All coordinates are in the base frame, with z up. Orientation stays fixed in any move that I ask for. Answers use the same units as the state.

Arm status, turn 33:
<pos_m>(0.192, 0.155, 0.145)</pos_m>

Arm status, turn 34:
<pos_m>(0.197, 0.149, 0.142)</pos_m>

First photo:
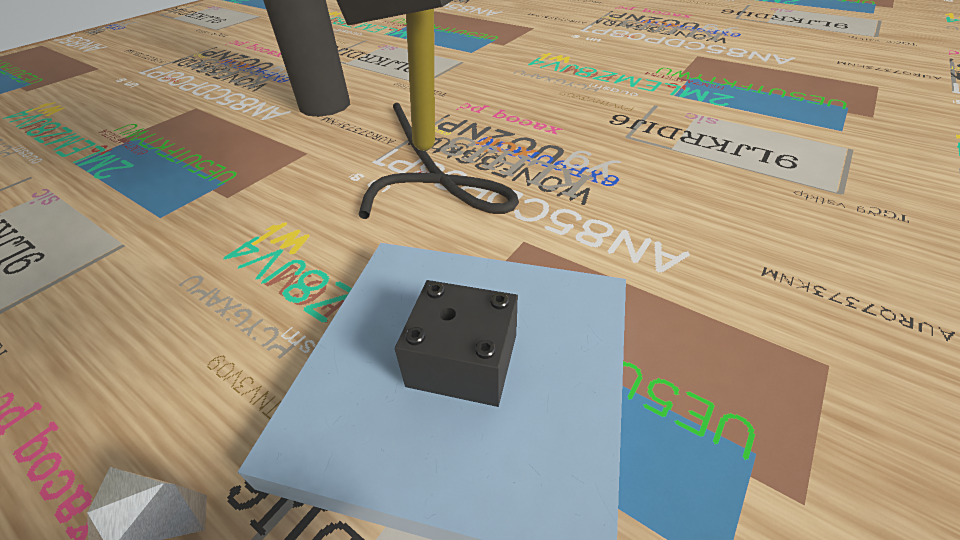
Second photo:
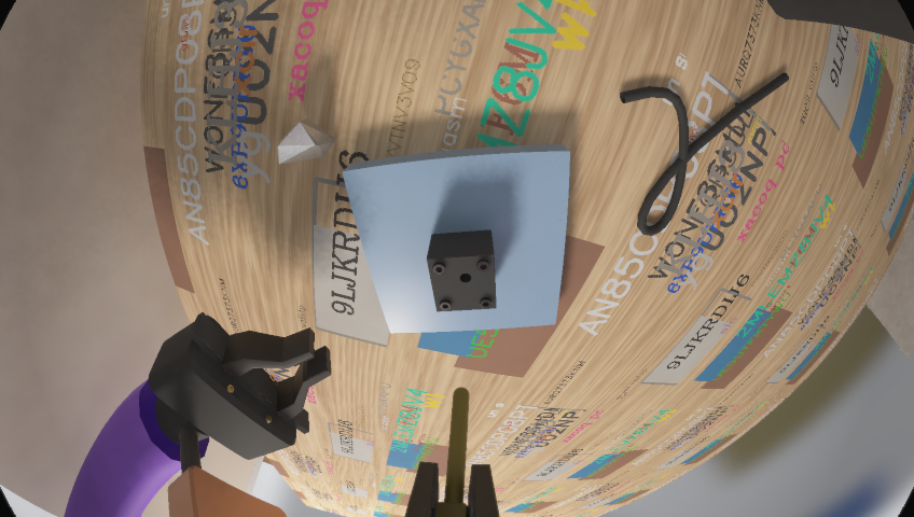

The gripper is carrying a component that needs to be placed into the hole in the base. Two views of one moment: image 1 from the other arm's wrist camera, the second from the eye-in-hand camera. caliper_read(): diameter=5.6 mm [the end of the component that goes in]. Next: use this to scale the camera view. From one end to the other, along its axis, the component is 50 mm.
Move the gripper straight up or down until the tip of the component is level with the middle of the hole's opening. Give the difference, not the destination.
(0.000, 0.000, -0.064)
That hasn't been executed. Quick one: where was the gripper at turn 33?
(0.192, 0.155, 0.145)
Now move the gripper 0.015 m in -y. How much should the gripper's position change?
(0.000, -0.015, 0.000)
